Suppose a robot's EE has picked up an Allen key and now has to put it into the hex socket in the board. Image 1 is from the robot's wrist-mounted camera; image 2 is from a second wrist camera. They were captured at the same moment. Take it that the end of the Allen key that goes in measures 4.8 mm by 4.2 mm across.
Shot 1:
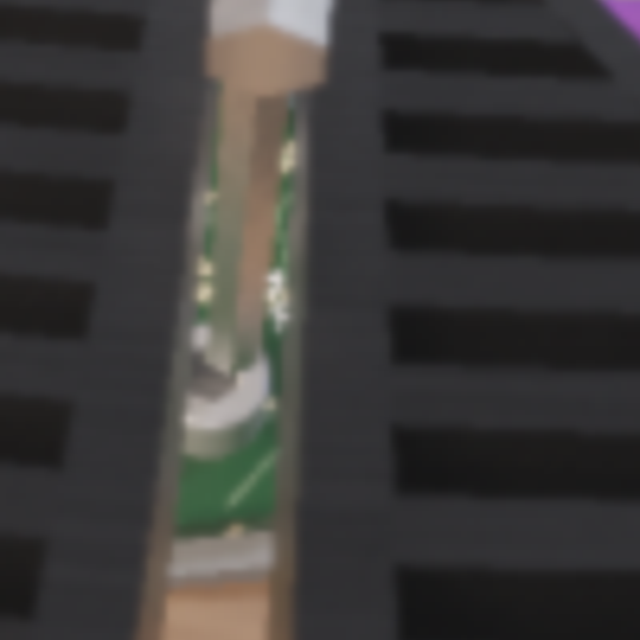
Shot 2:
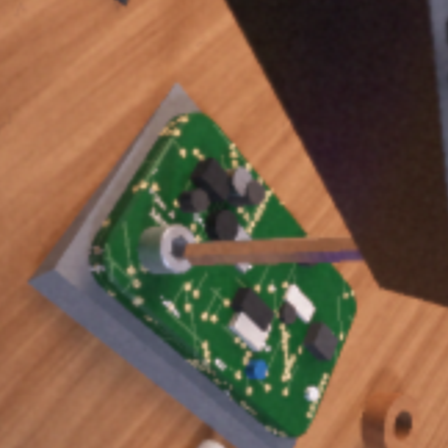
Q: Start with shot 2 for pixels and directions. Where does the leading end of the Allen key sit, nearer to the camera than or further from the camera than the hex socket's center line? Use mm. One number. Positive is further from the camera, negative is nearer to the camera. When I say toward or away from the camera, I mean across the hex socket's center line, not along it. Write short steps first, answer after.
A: Shot 2: tip at (192, 253), hex socket at (180, 248)
Shot 1: tip at (232, 351), hex socket at (210, 373)
Let g be the gap along the axis, d the offset away from shot 2's camera, and s the offset downward in shot 2
s ≈ 1.0 mm
In shot 2 it looks 2.1 mm out along the axis: 0.68 g + 0.73 d = 2.1
In shot 1 it looks 1.6 mm across the axis (right is positive): -0.78 d + 0.63 s = 1.6
Solving: g = 4.4 mm, d = -1.2 mm
Final answer: -1.2
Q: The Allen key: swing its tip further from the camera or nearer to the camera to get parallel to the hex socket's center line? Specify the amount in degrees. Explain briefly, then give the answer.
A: If it were straight, the Allen key would be seen about 44° from end-on
It's seen about 44° from end-on
Its back end leans 44 - 44 = 0°
Final answer: 0°
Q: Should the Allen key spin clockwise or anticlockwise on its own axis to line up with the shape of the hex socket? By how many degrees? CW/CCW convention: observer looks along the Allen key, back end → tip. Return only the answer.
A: Anticlockwise, 12°
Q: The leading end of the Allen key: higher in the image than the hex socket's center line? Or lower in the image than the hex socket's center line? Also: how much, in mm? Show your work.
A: Tip at (192, 253), hex socket at (180, 248)
Gap along the axis ≈ 4.4 mm
Pushed straight in, it lands at (176, 254)
Its miss has a component of 5.2 px toward the bottom of the picture
Scale that way ≈ 5.11 px/mm
Offset = 5.2 / 5.11 = 1.0 mm
Final answer: Lower, 1.0 mm
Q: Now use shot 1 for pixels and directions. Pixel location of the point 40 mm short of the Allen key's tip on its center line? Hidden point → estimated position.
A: (257, 69)
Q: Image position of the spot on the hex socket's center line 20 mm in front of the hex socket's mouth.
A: (216, 259)
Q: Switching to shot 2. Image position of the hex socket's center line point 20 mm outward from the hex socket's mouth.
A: (257, 244)
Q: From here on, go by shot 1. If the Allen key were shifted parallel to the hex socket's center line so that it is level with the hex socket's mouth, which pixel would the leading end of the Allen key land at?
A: (231, 374)
